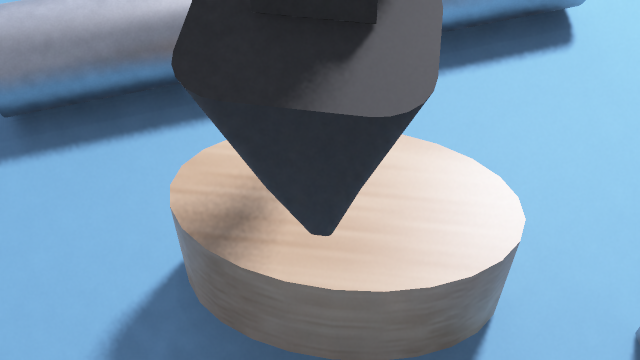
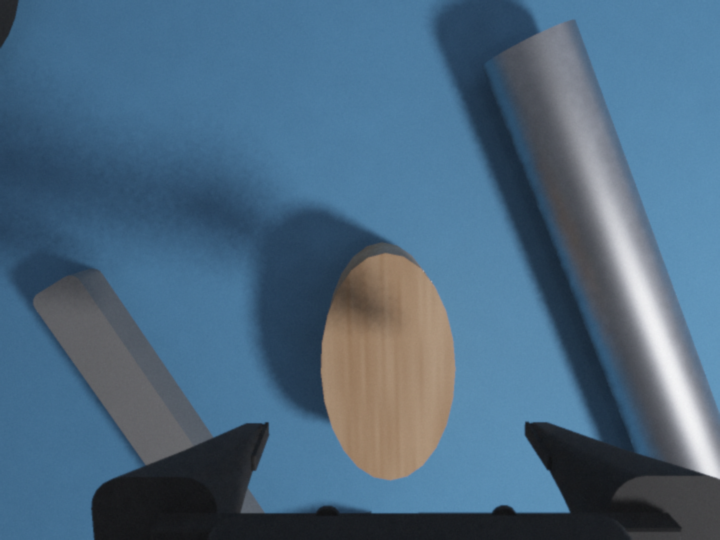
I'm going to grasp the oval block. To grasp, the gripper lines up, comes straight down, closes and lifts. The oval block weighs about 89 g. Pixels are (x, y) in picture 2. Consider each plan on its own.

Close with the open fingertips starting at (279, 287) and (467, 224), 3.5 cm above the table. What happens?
It slips out as the fingers close.

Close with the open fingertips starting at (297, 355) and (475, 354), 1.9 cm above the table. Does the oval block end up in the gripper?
Yes.

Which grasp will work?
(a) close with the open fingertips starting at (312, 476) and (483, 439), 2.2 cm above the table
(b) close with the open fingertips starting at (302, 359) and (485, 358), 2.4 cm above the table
(b)

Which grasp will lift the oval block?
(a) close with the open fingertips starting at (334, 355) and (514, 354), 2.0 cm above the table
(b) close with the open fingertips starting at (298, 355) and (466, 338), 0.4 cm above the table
(b)

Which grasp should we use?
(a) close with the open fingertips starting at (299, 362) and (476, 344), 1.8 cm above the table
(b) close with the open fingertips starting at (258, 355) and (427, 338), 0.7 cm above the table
(a)

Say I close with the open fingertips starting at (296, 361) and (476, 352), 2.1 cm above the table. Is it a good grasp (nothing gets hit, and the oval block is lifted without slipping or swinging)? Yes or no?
Yes

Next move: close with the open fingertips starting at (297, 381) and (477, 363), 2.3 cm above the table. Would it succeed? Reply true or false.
true
